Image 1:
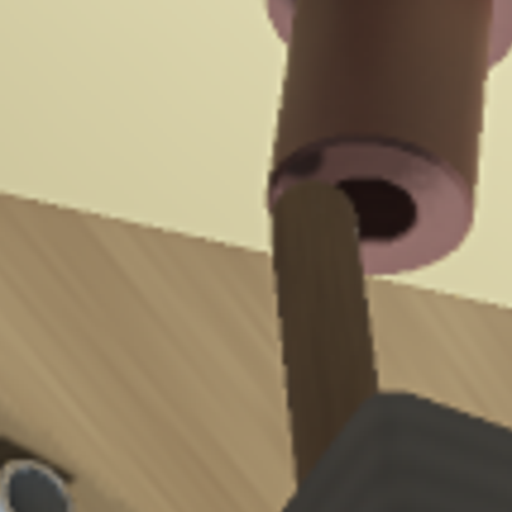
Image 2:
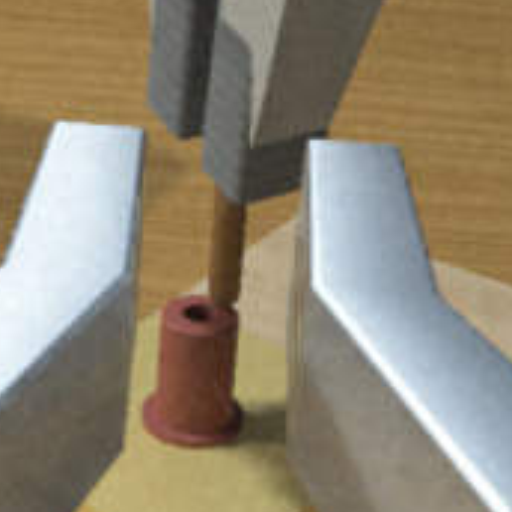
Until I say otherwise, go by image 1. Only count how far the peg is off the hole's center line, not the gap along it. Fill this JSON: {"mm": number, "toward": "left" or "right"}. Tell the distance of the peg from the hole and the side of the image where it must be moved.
{"mm": 3.5, "toward": "right"}
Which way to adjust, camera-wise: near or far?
Far.
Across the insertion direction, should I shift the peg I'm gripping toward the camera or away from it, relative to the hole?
I should shift it away from the camera.
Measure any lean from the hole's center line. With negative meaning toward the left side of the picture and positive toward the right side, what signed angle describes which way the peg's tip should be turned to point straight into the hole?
+10°
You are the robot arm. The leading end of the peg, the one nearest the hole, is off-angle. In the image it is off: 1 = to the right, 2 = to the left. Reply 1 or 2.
2
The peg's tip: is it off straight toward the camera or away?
Away, by 6°.
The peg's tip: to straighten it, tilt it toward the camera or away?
Toward, by 6°.
